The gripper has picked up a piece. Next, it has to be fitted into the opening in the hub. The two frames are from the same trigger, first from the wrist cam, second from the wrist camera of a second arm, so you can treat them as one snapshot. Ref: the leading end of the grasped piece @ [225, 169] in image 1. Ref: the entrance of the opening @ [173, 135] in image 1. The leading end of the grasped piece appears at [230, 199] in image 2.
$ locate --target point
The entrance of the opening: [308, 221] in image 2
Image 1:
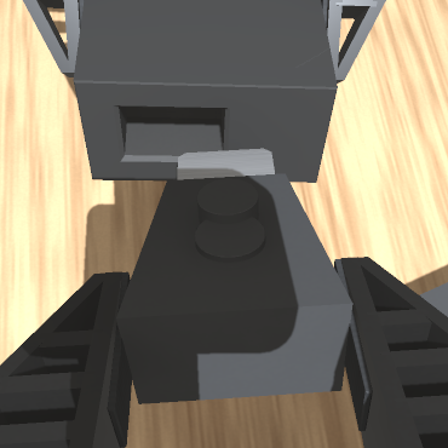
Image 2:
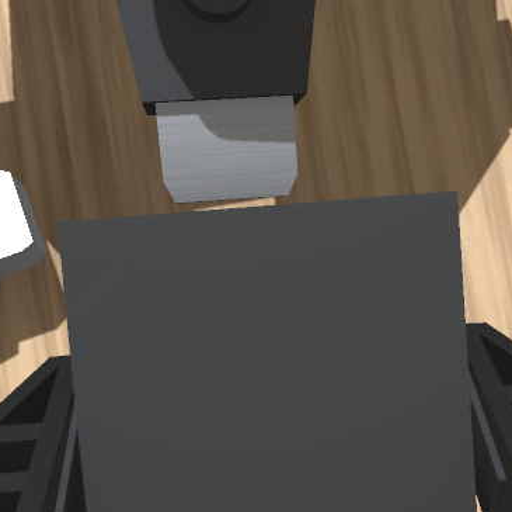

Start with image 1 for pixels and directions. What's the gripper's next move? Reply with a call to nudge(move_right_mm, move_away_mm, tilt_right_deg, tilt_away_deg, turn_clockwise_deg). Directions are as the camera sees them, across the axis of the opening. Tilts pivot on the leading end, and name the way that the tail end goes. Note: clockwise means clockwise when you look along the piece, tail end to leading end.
nudge(-9.3, -4.1, 0, 12, 5)
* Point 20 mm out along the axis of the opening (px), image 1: [172, 221]
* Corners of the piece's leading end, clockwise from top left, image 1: [185, 152], [263, 148], [264, 185], [189, 189]
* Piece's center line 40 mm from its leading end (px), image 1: [236, 329]
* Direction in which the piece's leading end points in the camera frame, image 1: [-0.06, -0.73, 0.68]
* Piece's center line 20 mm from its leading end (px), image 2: [216, 26]
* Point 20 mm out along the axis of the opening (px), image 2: [295, 53]
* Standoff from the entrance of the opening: 4 mm
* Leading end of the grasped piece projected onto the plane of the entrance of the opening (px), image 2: [233, 232]
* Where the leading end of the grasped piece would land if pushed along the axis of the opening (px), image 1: [225, 153]
